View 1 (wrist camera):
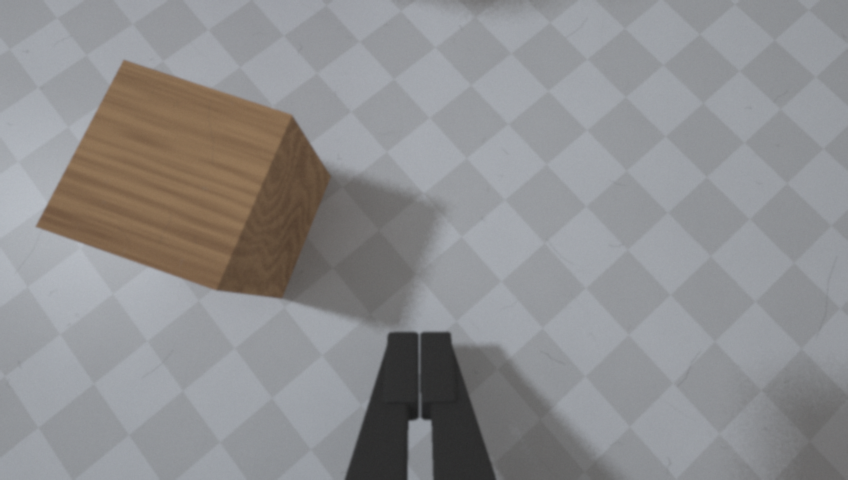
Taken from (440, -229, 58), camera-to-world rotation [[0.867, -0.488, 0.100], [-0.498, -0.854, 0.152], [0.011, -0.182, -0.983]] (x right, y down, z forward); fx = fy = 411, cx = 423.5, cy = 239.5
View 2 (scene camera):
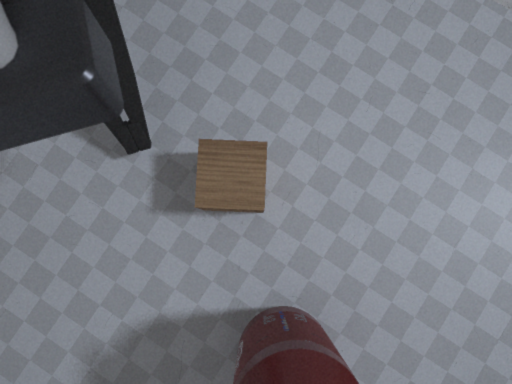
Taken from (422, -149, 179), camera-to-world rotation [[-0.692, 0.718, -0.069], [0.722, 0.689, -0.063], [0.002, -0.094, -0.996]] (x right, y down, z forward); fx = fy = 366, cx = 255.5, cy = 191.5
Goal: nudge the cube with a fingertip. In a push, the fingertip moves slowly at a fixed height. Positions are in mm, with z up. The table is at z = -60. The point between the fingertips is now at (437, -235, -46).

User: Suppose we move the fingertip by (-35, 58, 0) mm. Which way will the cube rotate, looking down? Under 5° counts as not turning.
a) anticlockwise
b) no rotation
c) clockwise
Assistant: c
